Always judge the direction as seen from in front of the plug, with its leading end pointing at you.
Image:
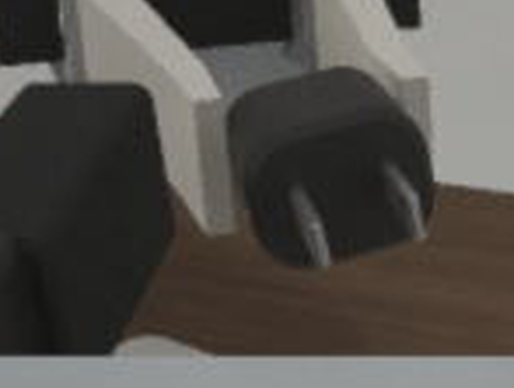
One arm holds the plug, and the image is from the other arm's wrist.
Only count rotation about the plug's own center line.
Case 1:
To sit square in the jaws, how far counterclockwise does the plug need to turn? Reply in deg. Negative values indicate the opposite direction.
-9
